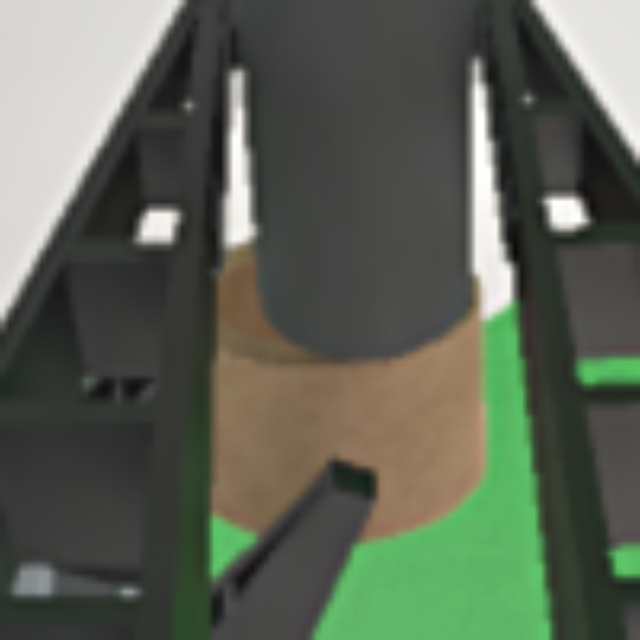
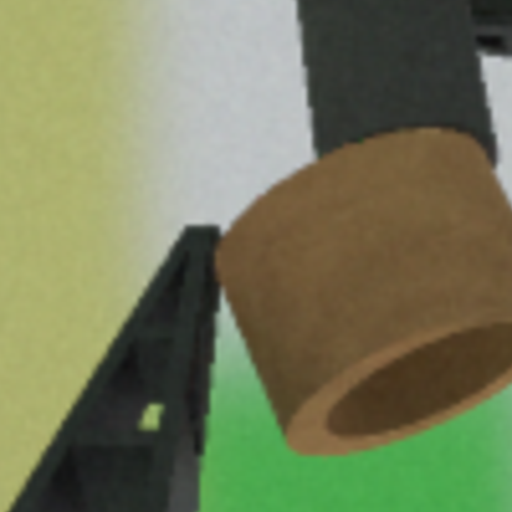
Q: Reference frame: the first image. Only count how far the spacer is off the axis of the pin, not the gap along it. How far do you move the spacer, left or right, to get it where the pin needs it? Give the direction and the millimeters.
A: 4.1 mm right

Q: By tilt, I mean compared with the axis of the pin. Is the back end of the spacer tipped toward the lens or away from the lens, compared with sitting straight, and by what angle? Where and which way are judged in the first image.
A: Toward the lens, 16°

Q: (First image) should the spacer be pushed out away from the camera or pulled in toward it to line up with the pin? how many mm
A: pulled in toward the camera, 7.7 mm

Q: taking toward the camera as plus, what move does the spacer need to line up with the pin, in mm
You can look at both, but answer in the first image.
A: +7.7 mm

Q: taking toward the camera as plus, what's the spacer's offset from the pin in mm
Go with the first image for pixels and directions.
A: -7.7 mm
